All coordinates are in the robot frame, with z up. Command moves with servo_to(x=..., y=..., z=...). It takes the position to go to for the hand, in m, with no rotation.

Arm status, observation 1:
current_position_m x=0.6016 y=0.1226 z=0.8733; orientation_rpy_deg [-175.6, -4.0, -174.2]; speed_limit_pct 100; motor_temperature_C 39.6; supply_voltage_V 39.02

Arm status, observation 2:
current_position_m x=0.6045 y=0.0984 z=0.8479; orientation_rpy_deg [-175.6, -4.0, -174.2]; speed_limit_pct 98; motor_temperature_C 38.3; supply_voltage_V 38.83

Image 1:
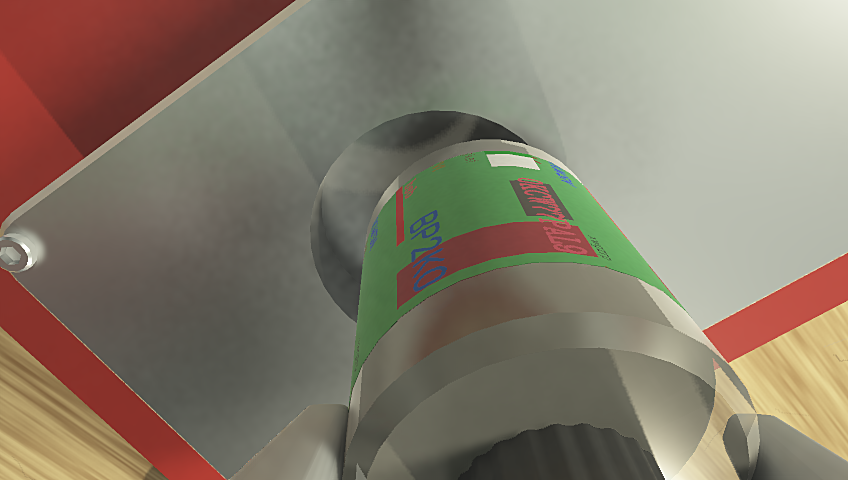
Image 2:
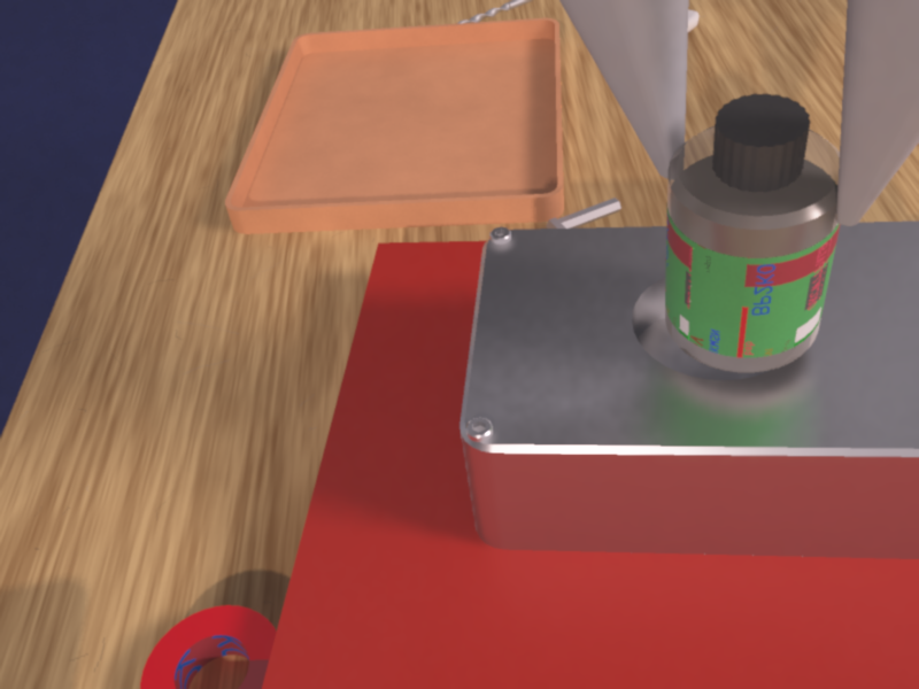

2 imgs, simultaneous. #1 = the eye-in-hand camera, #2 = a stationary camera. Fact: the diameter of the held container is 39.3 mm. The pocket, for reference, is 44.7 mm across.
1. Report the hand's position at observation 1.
x=0.6016 y=0.1226 z=0.8733
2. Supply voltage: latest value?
38.83 V
